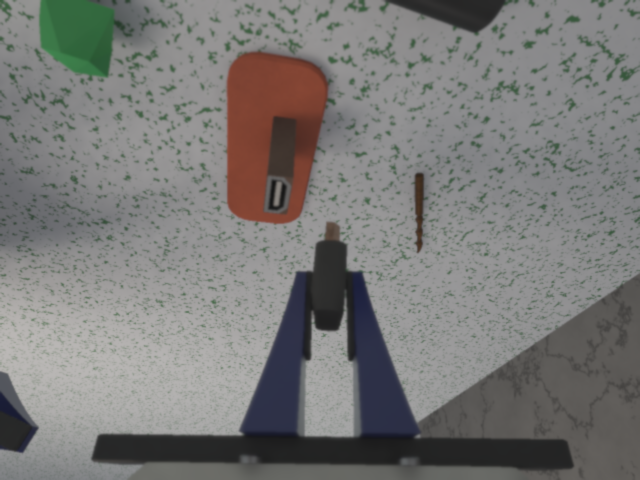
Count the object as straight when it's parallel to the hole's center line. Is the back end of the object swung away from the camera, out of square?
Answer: Yes
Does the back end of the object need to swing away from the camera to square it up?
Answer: No
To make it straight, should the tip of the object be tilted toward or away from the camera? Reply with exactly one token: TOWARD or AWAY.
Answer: AWAY
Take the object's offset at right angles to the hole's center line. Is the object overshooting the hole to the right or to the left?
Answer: right
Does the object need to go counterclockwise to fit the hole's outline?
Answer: No
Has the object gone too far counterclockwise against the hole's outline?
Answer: Yes
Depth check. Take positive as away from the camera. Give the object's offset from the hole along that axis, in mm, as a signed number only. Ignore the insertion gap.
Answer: +9
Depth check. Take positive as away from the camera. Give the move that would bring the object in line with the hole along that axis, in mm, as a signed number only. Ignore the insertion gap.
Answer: -9
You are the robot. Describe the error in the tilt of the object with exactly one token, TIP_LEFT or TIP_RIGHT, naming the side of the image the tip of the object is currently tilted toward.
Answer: TIP_RIGHT
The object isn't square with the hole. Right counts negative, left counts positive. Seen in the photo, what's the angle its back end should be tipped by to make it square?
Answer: -4°
